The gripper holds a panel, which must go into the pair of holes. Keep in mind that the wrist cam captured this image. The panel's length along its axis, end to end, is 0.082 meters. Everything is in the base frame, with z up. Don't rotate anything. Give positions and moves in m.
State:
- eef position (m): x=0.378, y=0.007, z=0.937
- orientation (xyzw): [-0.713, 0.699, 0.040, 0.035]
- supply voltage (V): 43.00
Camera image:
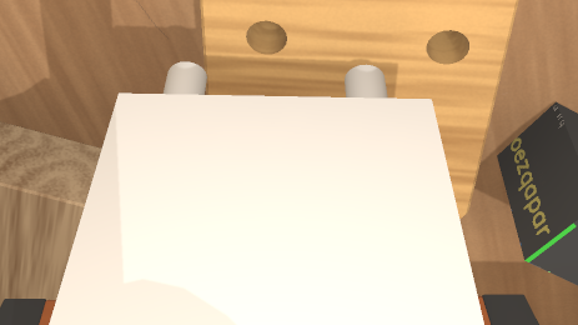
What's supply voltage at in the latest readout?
43.00 V
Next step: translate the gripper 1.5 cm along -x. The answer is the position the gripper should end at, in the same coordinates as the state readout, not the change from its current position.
x=0.363, y=0.007, z=0.937
